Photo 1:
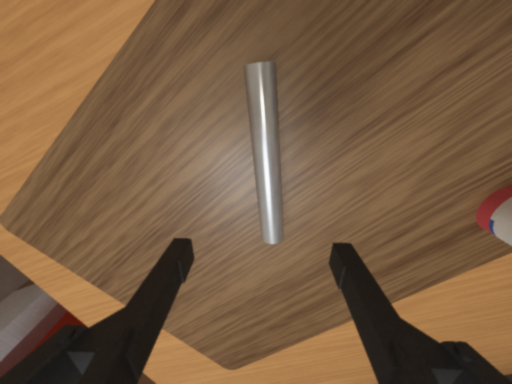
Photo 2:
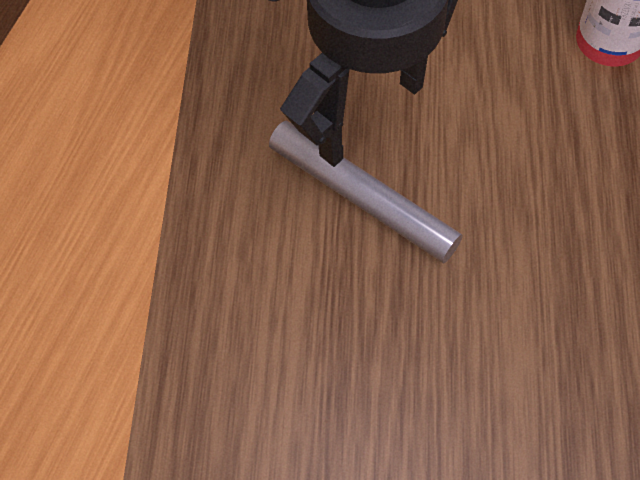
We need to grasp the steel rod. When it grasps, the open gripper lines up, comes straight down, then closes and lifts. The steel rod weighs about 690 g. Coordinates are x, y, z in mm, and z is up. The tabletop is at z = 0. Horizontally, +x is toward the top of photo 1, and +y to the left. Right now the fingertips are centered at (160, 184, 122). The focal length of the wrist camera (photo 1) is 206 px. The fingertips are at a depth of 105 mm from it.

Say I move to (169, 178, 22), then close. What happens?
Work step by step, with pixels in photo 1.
Open fingertips: (232, 169) and (307, 170)
Their height above the table: 22 mm
Way in: clear.
The fingers overlap it by 4 mm from their tips.
They meet a corner or a slope.
That's too steep for friction to hold.
Answer: It slips out of the fingers as they lift.

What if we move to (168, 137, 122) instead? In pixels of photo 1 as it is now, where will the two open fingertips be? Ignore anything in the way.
(287, 238) and (433, 242)

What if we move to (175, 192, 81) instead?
(197, 190) and (303, 192)
